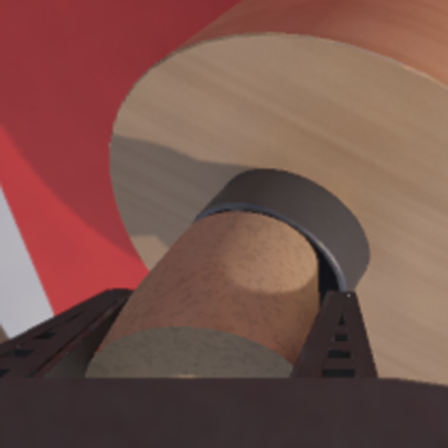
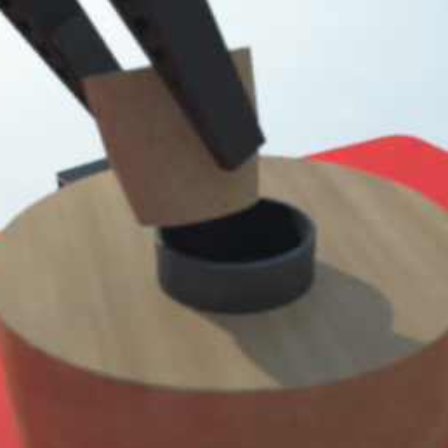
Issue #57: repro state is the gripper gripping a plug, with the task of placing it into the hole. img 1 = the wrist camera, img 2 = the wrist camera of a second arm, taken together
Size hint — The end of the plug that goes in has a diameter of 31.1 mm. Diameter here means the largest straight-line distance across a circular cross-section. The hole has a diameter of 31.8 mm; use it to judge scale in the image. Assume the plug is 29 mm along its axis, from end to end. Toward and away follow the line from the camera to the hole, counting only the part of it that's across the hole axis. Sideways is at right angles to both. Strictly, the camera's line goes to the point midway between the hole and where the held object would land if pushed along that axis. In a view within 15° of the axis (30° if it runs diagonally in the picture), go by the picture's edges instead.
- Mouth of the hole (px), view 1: (266, 270)
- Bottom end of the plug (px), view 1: (248, 262)
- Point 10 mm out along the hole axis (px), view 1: (238, 307)
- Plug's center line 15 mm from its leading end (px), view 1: (225, 326)
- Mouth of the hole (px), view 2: (235, 227)
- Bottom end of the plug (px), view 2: (197, 209)
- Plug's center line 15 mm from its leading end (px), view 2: (181, 135)
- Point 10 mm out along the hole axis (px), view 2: (234, 182)
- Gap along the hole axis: 5.9 mm
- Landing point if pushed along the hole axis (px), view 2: (199, 235)
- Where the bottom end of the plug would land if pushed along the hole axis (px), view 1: (265, 240)
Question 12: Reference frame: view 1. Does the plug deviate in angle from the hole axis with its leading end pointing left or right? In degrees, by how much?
14° left
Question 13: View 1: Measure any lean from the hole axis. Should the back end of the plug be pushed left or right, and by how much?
Left, 14°
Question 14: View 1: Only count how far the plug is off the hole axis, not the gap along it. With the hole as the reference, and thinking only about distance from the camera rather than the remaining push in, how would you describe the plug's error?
Closer to the camera than the target
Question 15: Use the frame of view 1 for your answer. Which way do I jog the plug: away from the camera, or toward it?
away
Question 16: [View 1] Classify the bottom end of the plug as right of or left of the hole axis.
Left
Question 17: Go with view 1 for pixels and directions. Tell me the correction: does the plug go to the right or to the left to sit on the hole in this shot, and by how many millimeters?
To the right, 3.7 millimeters
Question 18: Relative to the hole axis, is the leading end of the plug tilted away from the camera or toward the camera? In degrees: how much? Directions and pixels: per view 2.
14° toward
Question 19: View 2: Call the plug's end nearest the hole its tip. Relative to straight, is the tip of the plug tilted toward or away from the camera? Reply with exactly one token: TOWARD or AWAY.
TOWARD
